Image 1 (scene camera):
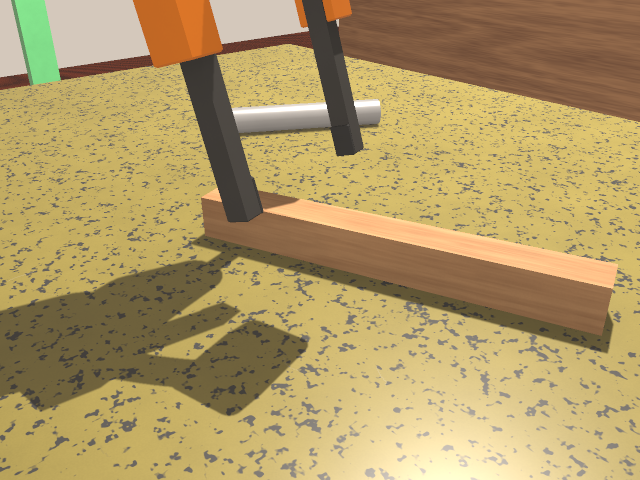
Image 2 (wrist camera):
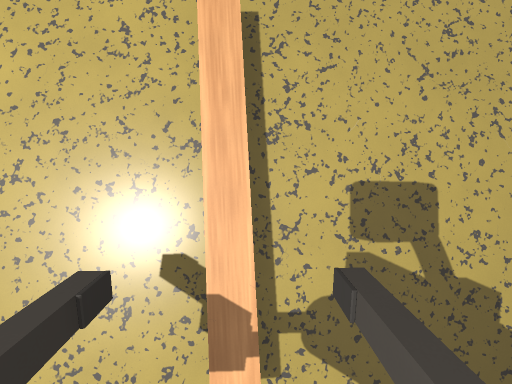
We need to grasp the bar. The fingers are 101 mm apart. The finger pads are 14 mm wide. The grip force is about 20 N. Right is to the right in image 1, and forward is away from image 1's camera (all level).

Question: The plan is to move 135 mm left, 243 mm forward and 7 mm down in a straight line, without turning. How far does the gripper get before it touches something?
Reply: All the way
